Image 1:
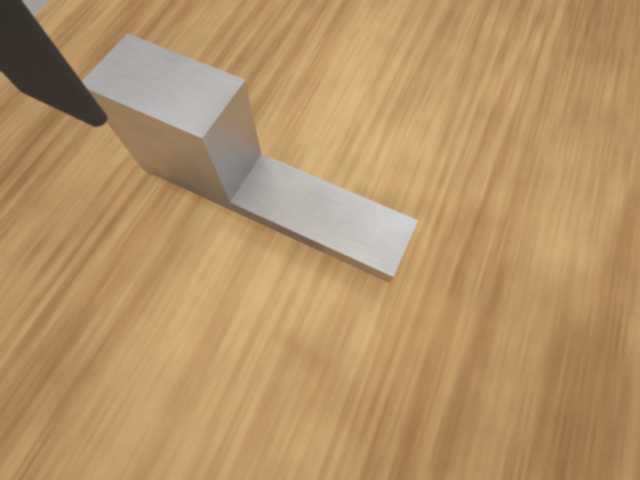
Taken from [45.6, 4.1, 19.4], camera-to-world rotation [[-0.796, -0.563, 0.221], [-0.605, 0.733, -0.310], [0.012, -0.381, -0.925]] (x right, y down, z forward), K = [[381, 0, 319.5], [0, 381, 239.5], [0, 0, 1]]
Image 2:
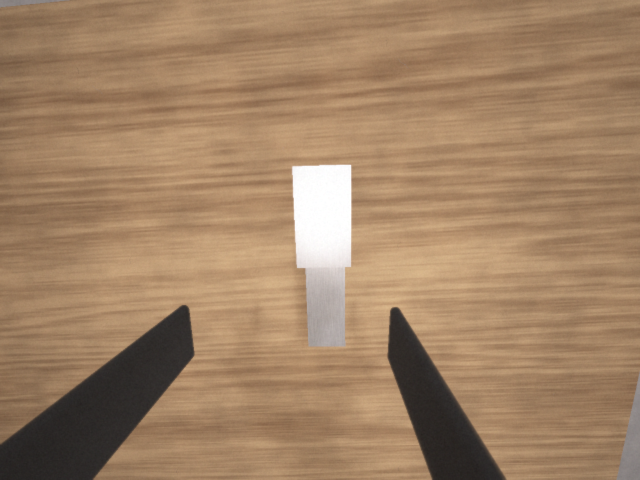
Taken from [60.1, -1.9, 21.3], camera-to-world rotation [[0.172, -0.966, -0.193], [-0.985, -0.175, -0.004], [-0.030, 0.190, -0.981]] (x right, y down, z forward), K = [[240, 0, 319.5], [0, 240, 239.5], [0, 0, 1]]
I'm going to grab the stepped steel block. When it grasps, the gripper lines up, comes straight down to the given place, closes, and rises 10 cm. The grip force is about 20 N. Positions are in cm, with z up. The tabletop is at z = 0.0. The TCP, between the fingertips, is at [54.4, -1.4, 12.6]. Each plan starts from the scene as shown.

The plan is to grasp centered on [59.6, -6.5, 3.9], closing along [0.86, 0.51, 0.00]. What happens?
The fingers miss it, and close on air.

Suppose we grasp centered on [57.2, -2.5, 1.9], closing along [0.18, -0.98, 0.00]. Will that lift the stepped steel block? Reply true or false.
true

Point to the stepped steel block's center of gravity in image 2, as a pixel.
[324, 234]

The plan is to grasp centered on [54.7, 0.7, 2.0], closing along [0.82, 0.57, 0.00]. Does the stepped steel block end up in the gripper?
No.

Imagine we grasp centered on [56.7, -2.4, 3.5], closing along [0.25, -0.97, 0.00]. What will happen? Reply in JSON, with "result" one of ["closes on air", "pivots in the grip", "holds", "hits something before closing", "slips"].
{"result": "holds"}

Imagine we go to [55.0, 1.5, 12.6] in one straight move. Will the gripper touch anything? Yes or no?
No
